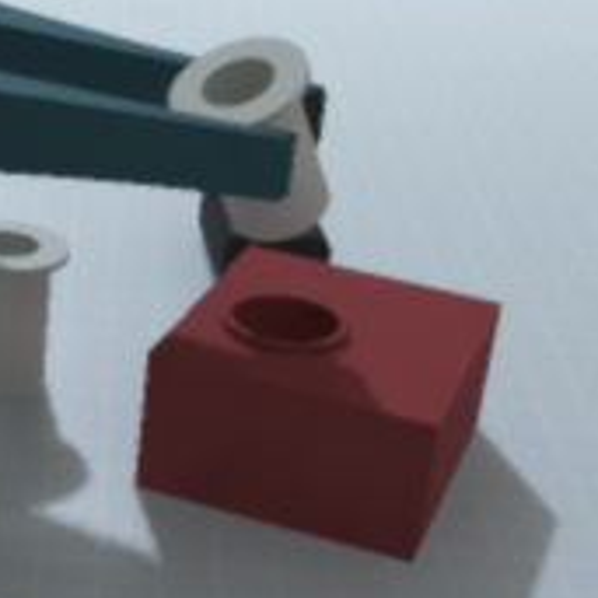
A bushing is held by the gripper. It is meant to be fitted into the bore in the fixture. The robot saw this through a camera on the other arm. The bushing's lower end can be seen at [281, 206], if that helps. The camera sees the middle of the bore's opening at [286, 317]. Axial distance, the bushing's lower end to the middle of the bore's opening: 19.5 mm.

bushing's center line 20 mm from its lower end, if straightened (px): [294, 113]
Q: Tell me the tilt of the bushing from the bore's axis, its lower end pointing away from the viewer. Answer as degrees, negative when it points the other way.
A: 22.1
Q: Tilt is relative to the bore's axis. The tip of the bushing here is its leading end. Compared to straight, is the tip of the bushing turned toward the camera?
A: No
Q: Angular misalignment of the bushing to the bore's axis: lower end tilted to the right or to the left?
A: right
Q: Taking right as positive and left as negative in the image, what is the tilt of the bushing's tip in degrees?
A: 20.5°
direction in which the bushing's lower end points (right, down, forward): [0.31, 0.66, 0.69]
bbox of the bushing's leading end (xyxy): [233, 172, 329, 241]
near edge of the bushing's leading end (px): [283, 239]
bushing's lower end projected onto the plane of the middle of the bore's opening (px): [269, 292]
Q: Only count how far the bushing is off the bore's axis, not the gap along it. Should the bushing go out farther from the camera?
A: No
